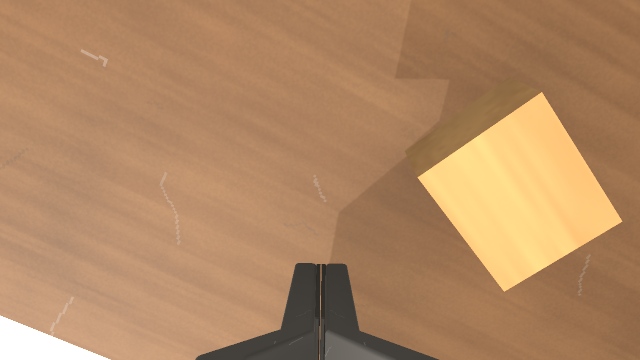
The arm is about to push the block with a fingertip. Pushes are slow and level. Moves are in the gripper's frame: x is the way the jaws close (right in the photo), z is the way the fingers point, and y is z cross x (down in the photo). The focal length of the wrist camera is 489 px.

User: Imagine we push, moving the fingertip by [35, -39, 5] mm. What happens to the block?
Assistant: It slides, and turns clockwise by about 40° (seen from above).

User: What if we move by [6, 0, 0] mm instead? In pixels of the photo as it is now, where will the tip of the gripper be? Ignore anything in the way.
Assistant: [342, 299]

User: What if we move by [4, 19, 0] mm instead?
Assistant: [334, 350]
